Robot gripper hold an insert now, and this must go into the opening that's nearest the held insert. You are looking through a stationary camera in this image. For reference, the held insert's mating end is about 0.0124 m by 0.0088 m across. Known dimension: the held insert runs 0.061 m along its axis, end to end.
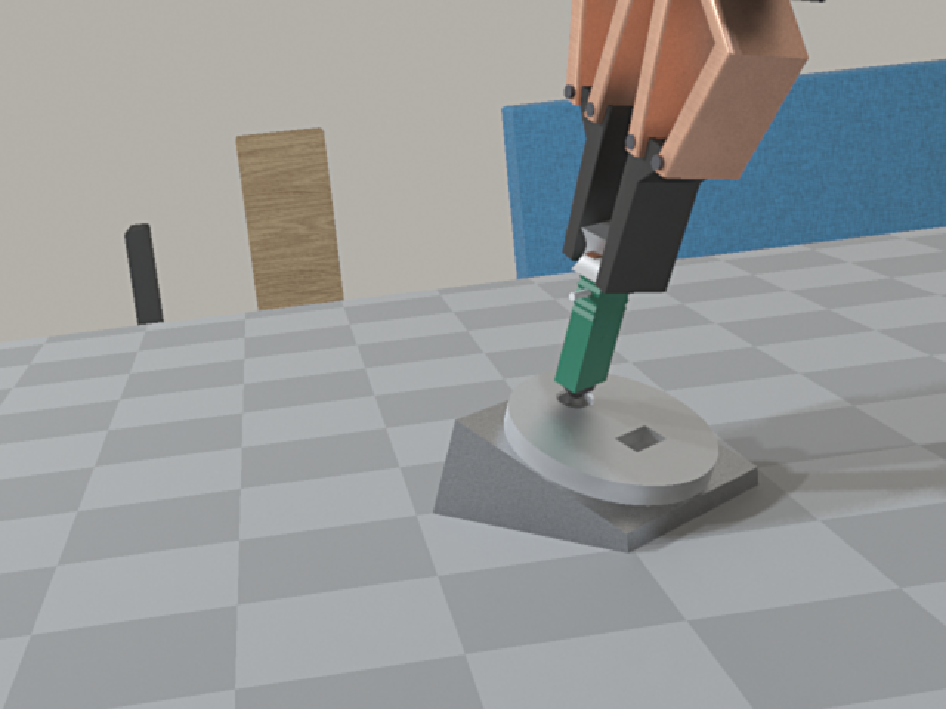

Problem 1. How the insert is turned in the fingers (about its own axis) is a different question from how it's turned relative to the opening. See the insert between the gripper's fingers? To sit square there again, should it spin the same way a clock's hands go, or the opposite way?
It should spin the same way as a clock's hands, by 22.4°.
